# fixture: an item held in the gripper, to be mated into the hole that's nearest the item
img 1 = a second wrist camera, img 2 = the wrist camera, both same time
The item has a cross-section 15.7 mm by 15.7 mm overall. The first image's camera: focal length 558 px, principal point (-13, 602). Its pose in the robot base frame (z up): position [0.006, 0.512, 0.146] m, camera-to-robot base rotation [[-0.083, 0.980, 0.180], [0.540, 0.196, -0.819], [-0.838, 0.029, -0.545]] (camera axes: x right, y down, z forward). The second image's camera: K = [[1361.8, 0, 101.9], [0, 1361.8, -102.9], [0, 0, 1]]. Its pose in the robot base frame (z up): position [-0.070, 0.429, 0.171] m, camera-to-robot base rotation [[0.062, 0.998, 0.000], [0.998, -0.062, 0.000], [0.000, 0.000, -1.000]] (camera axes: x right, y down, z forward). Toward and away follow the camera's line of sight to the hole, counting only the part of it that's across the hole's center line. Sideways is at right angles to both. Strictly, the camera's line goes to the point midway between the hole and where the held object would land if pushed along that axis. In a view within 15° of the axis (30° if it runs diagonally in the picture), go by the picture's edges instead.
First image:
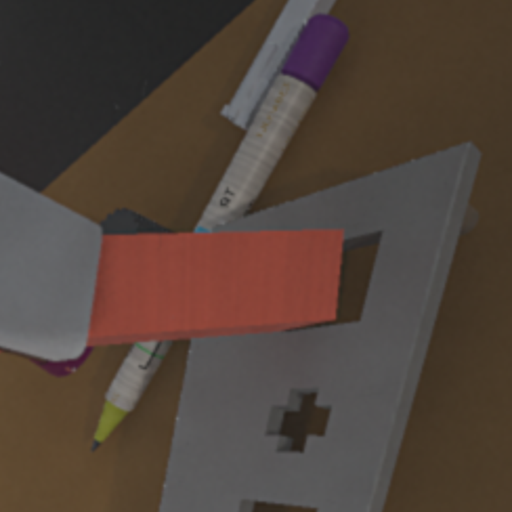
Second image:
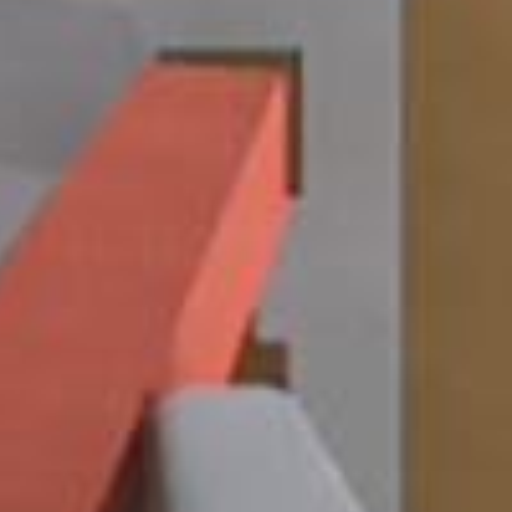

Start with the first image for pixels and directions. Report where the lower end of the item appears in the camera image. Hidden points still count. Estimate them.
(307, 284)

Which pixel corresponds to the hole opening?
(328, 284)

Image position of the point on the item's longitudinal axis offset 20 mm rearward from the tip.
(225, 289)

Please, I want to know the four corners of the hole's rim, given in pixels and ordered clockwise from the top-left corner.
(299, 251), (383, 229), (360, 321), (281, 332)

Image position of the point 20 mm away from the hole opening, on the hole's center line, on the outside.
(275, 255)

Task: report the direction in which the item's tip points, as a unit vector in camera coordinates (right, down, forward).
[0.96, -0.18, 0.24]

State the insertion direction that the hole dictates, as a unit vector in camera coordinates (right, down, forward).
[0.84, -0.03, 0.55]

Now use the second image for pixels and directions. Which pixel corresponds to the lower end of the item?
(211, 135)

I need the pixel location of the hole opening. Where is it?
(228, 123)

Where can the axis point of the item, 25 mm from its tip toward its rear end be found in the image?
(157, 242)

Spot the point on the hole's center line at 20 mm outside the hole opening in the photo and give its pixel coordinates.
(248, 157)

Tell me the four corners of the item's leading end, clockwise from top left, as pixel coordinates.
(139, 62), (284, 71), (284, 208), (143, 195)

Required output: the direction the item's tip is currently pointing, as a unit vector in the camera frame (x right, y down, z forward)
[0.27, -0.23, 0.93]

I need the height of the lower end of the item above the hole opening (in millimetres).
4.1

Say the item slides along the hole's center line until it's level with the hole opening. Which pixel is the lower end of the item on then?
(209, 128)

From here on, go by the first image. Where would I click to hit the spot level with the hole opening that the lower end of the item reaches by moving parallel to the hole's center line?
(317, 290)

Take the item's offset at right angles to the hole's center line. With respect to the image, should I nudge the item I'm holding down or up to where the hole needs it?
up

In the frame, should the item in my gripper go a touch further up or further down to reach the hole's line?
up

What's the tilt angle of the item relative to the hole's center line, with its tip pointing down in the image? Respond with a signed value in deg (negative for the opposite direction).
-20

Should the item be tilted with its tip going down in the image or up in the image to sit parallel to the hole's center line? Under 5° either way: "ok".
down

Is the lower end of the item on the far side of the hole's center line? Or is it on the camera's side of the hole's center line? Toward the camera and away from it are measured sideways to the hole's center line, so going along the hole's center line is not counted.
far side

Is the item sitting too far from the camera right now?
Yes

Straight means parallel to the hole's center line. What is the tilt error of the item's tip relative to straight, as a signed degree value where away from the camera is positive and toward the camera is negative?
-7°

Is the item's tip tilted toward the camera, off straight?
Yes.

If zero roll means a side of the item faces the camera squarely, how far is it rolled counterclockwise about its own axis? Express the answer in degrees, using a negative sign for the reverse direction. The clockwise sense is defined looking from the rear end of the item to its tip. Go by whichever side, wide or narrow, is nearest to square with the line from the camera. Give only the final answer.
10

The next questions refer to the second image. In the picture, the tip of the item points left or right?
right
